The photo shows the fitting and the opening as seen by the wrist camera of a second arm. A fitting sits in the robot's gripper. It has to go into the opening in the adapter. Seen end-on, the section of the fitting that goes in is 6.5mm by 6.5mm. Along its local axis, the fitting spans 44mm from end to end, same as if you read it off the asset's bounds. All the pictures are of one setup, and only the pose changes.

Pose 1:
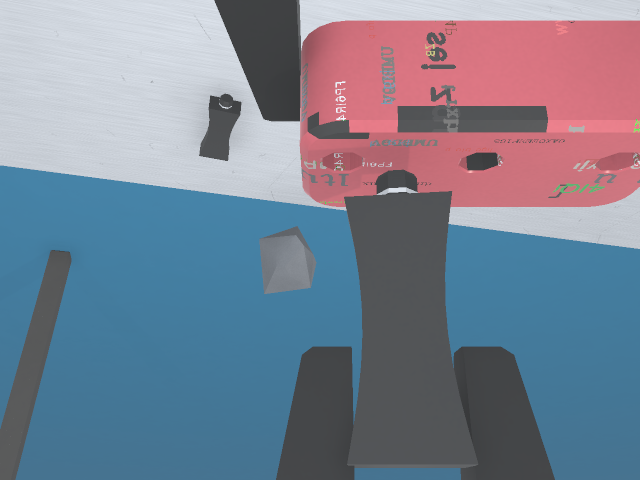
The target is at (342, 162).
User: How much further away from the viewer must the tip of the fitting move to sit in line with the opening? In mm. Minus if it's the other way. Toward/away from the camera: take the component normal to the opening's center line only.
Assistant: 2.2

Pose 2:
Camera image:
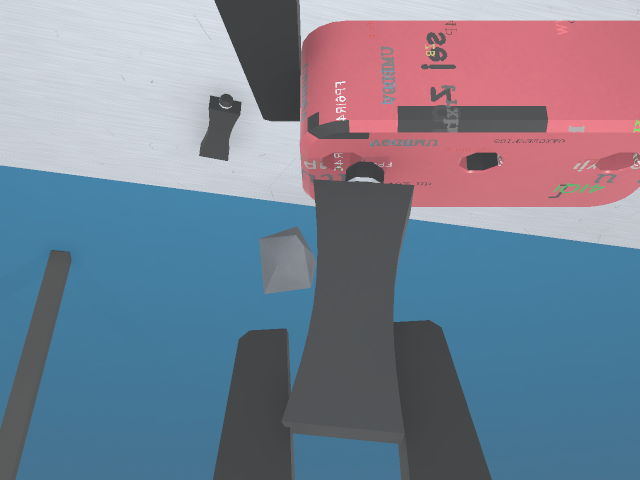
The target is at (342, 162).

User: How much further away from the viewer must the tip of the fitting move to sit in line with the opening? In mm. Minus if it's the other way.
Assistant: -2.1

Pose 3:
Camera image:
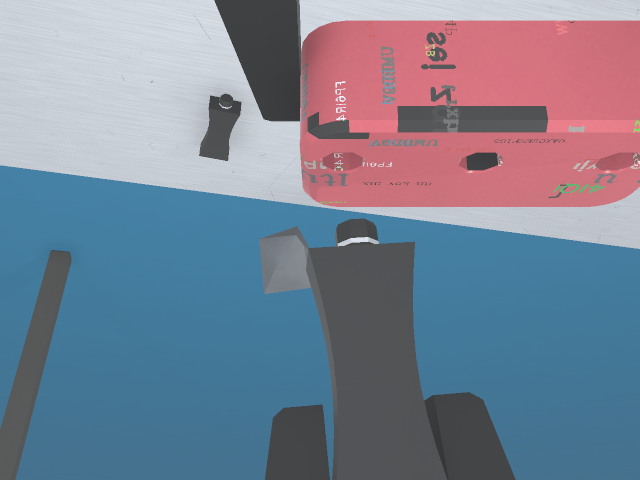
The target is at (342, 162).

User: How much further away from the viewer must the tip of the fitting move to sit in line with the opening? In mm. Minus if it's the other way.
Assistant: 0.4
